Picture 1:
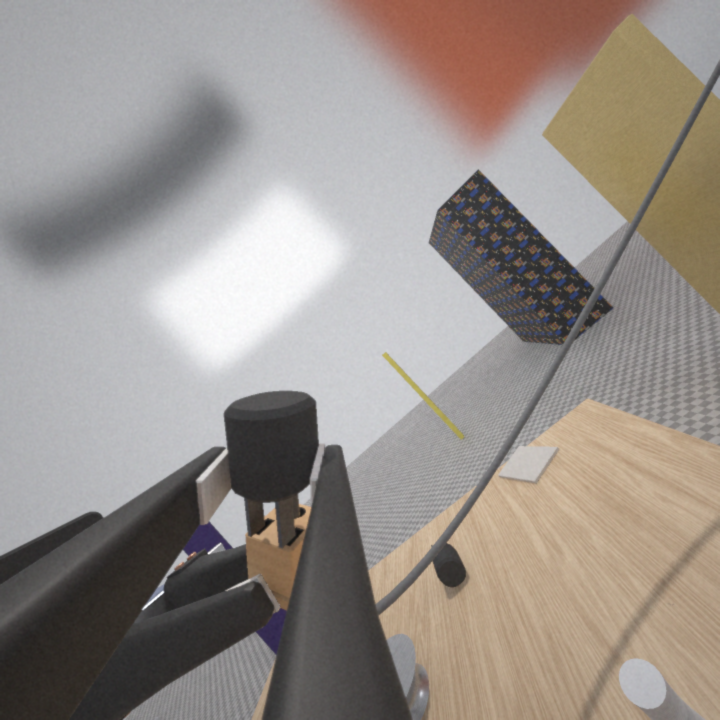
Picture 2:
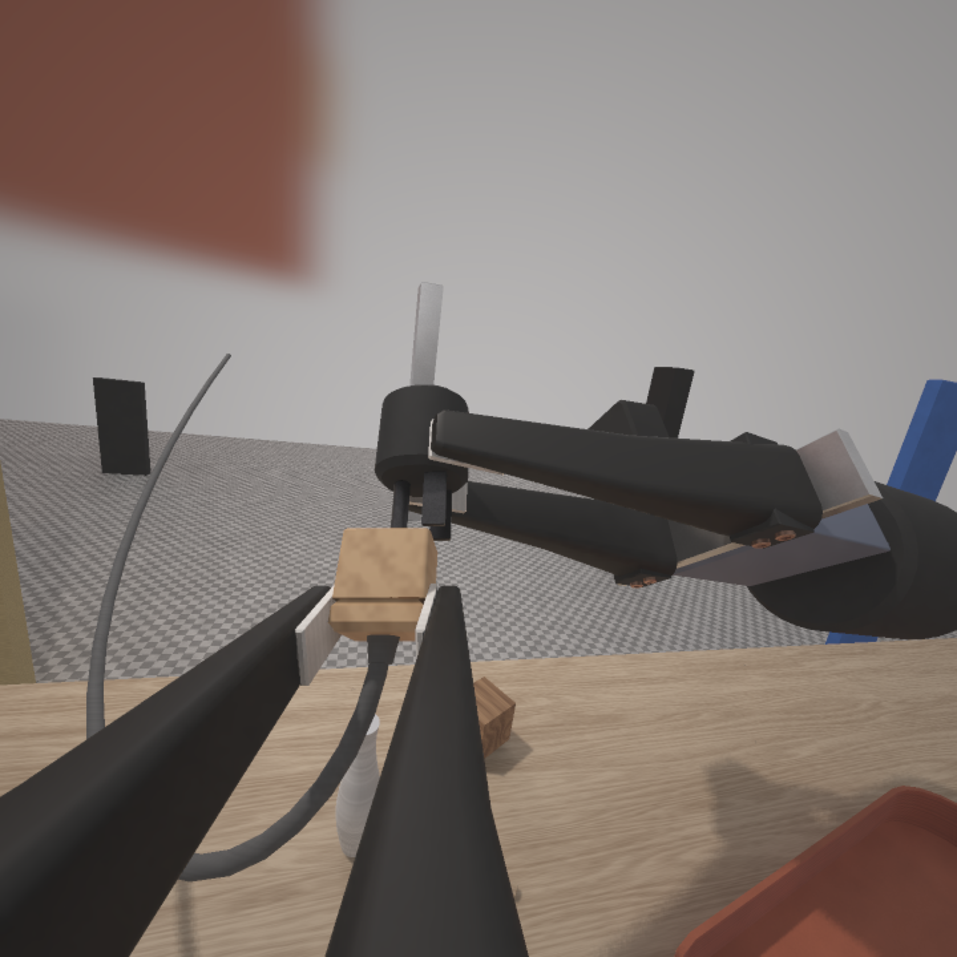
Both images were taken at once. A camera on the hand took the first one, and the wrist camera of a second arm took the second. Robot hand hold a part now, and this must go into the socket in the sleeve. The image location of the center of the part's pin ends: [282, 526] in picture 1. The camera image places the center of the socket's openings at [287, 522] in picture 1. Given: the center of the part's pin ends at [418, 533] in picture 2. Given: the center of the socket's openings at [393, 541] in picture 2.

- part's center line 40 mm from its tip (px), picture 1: [272, 411]
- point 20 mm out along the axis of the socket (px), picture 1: [284, 470]
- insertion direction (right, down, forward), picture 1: [0.01, 0.99, 0.16]
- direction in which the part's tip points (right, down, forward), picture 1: [0.05, 0.99, 0.13]
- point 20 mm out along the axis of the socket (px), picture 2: [400, 477]
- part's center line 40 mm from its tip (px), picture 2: [426, 416]
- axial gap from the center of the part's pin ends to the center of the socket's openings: 3 mm
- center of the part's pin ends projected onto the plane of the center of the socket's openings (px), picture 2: [417, 544]
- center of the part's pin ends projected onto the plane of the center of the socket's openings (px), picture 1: [282, 535]
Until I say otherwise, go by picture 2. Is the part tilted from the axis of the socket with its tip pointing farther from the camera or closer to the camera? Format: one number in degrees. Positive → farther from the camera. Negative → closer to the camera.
2
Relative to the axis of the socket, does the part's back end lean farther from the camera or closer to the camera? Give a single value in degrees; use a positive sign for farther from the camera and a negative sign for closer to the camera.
-2
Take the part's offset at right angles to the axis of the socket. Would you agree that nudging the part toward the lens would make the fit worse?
No
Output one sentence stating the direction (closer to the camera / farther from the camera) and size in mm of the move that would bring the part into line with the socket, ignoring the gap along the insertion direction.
Move it 1 mm closer to the camera.
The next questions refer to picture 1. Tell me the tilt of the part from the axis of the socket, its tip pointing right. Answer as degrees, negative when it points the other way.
1
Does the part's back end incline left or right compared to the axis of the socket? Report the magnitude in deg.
left, 1 degree
